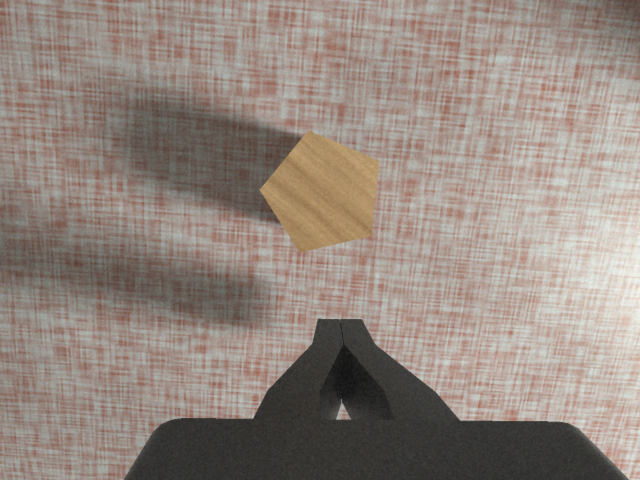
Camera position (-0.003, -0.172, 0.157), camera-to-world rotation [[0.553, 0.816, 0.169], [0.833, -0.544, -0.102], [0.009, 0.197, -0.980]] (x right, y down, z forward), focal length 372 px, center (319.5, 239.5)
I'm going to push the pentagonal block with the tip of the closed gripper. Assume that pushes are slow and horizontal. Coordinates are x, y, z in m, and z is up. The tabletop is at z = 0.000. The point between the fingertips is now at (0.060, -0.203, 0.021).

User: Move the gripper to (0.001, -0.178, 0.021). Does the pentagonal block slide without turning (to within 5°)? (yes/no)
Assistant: no

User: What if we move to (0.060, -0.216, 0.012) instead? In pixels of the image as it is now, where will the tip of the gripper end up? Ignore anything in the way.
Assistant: (311, 350)

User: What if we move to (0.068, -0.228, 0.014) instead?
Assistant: (298, 380)

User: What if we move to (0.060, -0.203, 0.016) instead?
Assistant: (338, 338)

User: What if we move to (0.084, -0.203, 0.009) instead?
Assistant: (367, 373)

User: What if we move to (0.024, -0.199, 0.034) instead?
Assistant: (292, 275)

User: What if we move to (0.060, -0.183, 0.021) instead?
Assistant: (383, 318)
